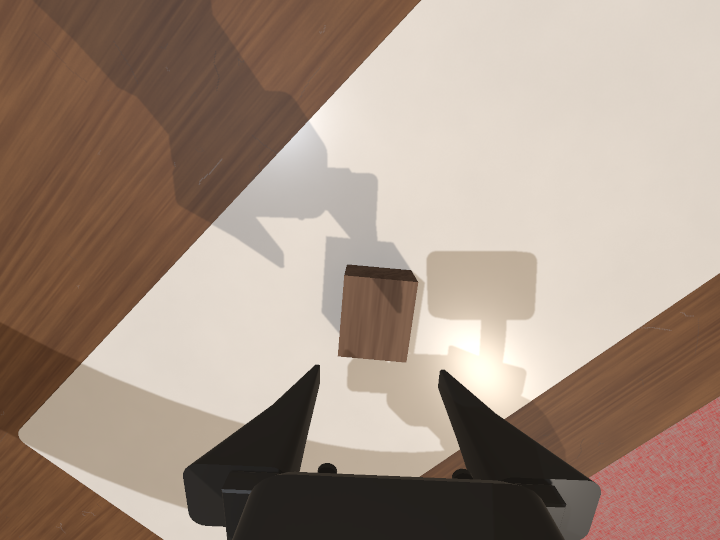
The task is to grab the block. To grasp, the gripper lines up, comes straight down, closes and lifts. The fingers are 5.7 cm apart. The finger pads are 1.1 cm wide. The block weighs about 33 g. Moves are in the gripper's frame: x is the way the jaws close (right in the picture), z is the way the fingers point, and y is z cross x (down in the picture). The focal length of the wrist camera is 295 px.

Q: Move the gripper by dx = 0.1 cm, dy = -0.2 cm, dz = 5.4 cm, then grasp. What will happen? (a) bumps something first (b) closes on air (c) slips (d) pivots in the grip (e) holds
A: e
